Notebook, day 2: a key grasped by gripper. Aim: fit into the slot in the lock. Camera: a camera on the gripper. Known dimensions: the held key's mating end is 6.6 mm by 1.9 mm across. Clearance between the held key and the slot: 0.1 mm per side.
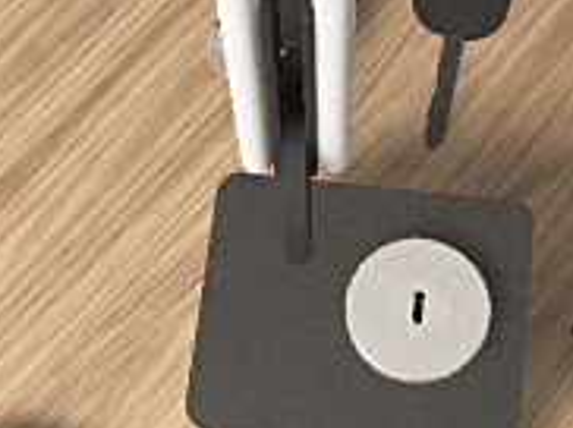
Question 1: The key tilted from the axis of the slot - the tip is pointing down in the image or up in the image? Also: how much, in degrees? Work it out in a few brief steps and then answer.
Tip at (307, 242)
50 mm back along its center line: (297, 150)
If it were straight, that would be at (295, 142)
The difference has a component of 8.1 px down in the image
At about 7.15 px/mm, that's 8.1 / 7.15 = 1.1 mm
Its upper end leans asin(1.1 / 50) = 1° that way, so its tip points up in the image
Answer: Up, 1°
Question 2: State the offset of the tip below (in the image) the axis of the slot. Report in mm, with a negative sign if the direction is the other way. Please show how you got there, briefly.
Tip at (307, 242), slot at (418, 307)
Gap along the axis ≈ 44.5 mm
Pushed straight in, it lands at (314, 298)
Its miss has a component of 9.3 px up in the image
Scale that way ≈ 4.69 px/mm
Offset = 9.3 / 4.69 = 2.0 mm
Answer: -2.0
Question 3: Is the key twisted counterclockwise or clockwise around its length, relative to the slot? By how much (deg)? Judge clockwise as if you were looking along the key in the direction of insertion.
Counterclockwise, 7°
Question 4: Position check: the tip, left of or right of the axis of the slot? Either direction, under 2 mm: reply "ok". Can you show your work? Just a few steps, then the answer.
Tip at (307, 242), slot at (418, 307)
Gap along the axis ≈ 44.5 mm
Pushed straight in, it lands at (314, 298)
Its miss has a component of 103.8 px left
Scale that way ≈ 4.79 px/mm
Offset = 103.8 / 4.79 = 21.7 mm
Answer: Left
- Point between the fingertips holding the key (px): (296, 137)
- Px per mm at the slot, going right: 4.8
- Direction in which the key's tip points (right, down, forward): [0.01, 0.25, 0.97]
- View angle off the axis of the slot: 13°
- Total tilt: 1°
